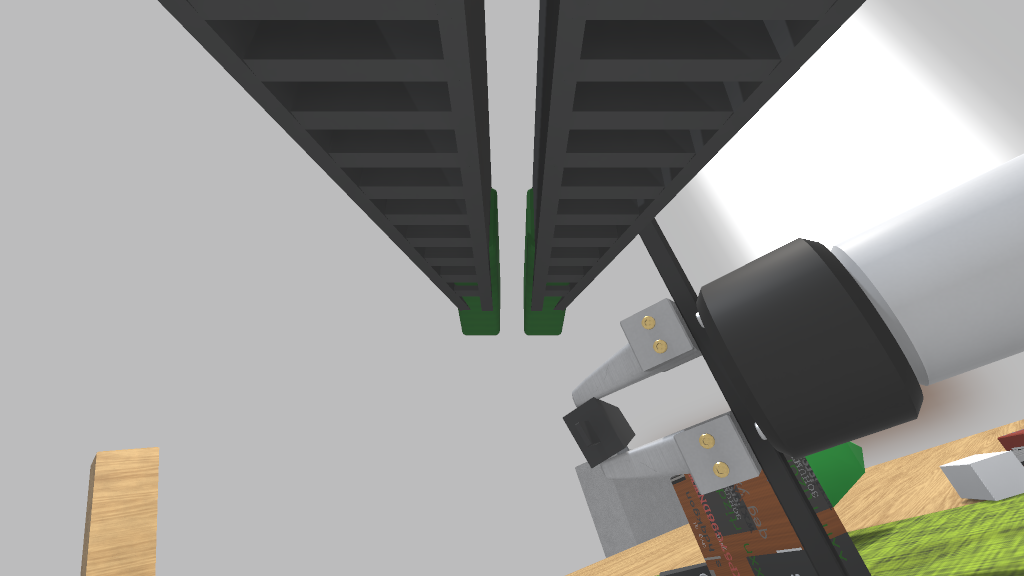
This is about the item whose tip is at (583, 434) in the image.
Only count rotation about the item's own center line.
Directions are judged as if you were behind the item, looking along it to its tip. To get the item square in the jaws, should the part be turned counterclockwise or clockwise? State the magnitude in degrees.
Counterclockwise, 9 degrees
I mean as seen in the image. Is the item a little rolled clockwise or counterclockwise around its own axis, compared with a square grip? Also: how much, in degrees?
Counterclockwise, 9 degrees
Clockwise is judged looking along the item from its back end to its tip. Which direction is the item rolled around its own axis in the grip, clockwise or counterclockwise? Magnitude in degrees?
Clockwise, 9 degrees
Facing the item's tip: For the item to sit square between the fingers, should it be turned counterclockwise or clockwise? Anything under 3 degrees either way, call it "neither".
Clockwise
